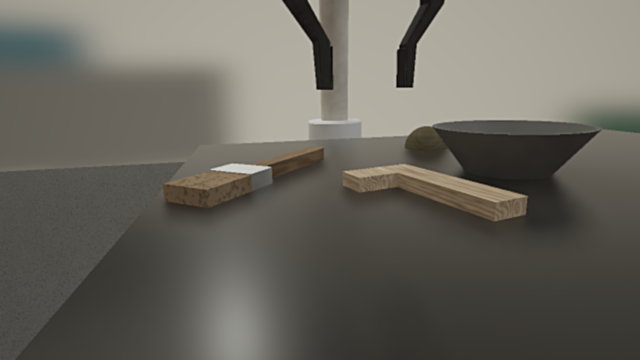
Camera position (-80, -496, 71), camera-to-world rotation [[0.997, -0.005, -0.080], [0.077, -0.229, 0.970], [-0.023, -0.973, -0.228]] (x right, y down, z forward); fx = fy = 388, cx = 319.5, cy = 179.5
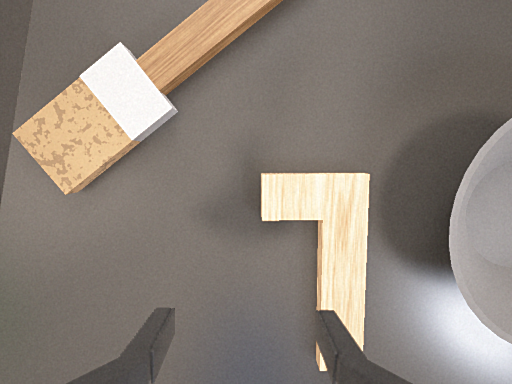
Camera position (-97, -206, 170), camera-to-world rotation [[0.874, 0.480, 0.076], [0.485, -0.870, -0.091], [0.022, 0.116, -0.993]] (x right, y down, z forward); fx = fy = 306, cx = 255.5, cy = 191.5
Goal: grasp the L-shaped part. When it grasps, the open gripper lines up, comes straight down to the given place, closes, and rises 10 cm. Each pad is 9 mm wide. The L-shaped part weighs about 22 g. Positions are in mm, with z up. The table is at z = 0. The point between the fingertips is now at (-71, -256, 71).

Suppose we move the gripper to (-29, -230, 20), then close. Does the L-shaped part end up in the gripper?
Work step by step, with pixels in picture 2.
Open fingertips: (296, 261) and (389, 263)
Their height above the table: 20 mm
Way in: clear.
Between the pads: nothing. They close 9 mm short of it.
Answer: No

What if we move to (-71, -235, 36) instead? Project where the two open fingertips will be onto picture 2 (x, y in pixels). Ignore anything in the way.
(215, 240) and (321, 242)

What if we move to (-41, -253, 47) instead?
(253, 316) and (365, 317)

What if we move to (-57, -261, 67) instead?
(204, 345) and (337, 346)

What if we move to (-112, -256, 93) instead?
(11, 295) and (197, 298)

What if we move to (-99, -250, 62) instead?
(117, 258) and (250, 261)

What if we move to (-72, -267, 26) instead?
(183, 289) and (280, 290)
